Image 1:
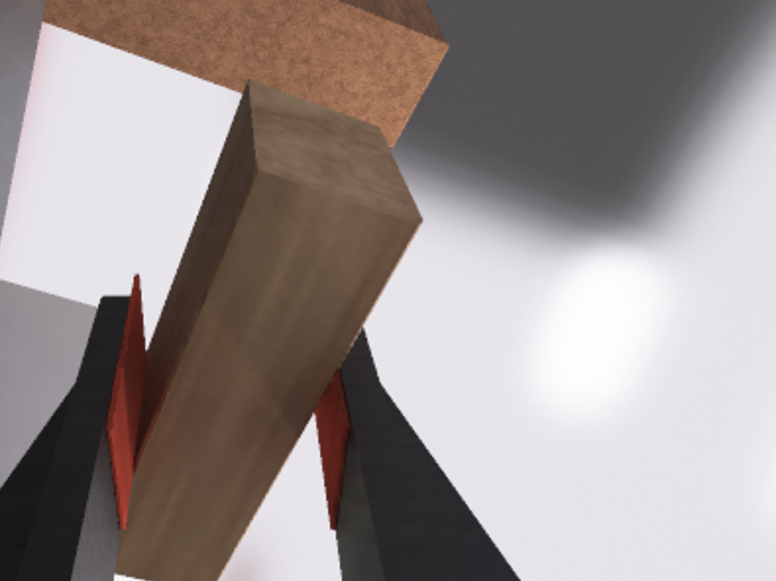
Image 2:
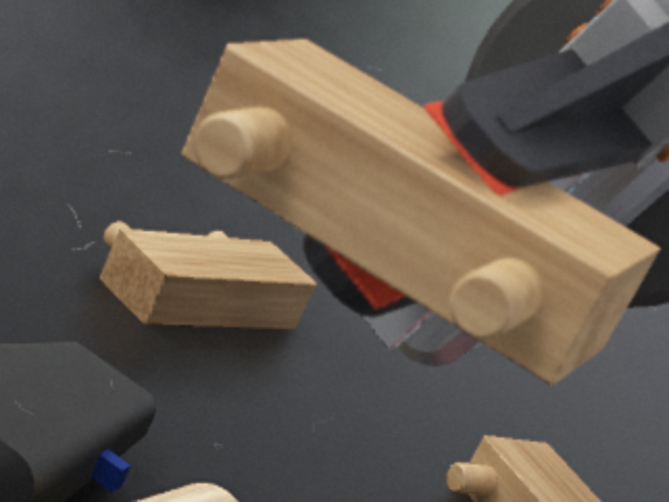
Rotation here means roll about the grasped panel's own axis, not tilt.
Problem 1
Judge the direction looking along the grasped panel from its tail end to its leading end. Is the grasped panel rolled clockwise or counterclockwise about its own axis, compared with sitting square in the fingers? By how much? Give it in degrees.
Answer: clockwise, 20°
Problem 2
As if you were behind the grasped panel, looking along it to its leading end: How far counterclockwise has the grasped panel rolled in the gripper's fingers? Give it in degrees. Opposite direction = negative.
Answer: -20
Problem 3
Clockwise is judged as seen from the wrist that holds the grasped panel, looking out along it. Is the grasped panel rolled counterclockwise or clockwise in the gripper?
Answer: clockwise
